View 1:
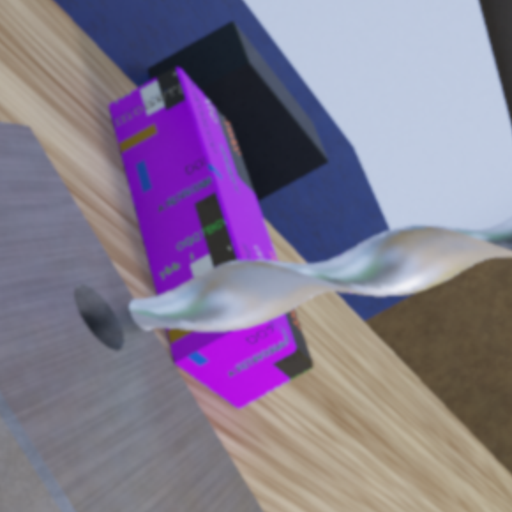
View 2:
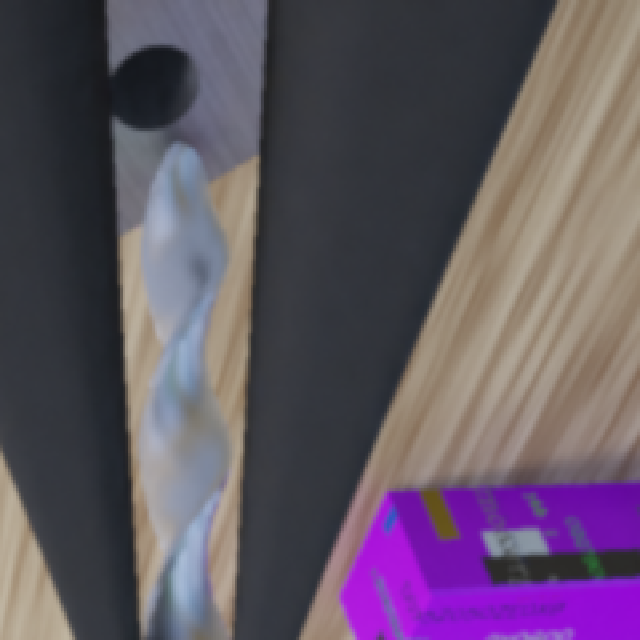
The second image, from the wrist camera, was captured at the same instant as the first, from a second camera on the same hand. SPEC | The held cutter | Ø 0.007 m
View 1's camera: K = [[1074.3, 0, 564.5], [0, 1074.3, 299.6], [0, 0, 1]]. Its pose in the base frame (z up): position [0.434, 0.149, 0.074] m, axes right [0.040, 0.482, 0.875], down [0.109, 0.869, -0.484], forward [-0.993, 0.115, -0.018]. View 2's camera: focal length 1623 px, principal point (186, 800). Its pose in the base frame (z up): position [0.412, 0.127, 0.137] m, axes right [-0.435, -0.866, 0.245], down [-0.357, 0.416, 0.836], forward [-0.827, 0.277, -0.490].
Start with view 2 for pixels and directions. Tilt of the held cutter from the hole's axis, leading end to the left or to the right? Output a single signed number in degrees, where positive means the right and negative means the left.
+17
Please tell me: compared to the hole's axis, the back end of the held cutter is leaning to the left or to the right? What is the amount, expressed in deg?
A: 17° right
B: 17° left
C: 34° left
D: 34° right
B
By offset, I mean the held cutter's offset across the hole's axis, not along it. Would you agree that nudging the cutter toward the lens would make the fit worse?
No
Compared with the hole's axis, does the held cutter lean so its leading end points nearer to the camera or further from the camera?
nearer
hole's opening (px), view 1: (99, 317)
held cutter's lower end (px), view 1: (142, 314)
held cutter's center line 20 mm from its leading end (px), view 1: (337, 274)
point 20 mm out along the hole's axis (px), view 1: (283, 214)
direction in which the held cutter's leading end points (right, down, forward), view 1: [-0.98, 0.21, -0.07]
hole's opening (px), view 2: (153, 88)
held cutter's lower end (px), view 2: (186, 173)
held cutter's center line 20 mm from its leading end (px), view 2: (186, 392)
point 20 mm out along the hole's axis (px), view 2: (222, 270)
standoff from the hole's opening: 0.8 mm
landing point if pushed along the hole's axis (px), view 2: (183, 167)
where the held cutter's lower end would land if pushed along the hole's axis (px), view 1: (135, 318)
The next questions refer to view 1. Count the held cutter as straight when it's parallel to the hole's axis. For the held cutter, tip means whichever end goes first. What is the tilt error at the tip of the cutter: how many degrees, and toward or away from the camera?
2° toward the camera
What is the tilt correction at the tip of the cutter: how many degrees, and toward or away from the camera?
2° away from the camera
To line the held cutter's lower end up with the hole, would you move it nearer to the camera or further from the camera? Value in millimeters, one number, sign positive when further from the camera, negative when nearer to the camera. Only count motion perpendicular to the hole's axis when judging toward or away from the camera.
-7.6
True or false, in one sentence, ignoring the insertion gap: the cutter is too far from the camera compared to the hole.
True, it is too far from the camera.
